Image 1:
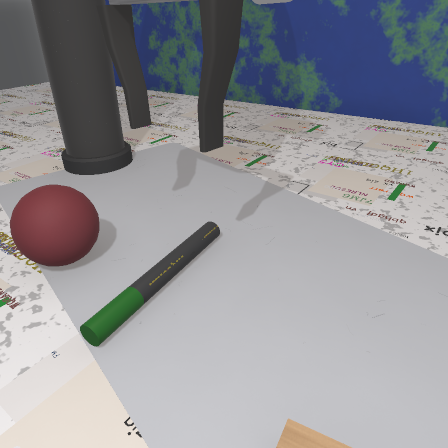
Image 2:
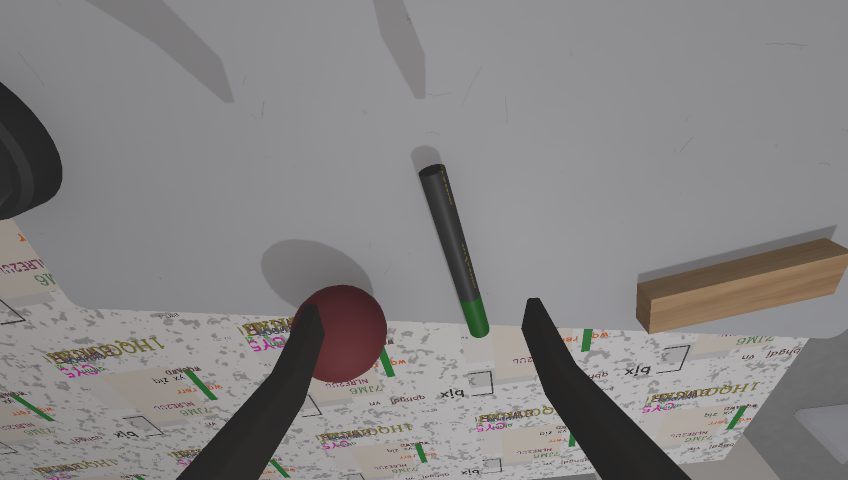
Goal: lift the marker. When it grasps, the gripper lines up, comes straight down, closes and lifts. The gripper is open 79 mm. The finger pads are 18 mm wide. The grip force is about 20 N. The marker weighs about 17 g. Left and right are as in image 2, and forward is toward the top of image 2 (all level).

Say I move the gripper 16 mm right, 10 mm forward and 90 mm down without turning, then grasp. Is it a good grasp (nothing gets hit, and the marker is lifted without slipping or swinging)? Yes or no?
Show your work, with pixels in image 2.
Open fingertips: (380, 197) and (510, 193)
Their height above the table: 6 mm
Way in: clear.
The fingers overlap it by 10 mm from their tips.
Width at the pads: 19 mm
Once gripped, the pads press on it head-on.
Weight: about 17 g
Center of mass: (459, 263), 53 mm horizontally from the middle of where it's gripped
The pads can hold that.
Answer: Yes

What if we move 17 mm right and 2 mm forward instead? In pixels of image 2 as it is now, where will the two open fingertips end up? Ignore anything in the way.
(365, 315) and (568, 309)

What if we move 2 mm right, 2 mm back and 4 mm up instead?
(324, 332) and (531, 326)

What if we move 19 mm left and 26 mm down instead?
(294, 277) and (467, 273)

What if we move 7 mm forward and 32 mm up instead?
(290, 386) and (558, 378)

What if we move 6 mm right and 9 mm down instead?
(340, 304) and (531, 298)

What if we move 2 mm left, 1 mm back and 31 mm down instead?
(333, 272) and (501, 267)

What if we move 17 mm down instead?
(331, 290) and (512, 285)
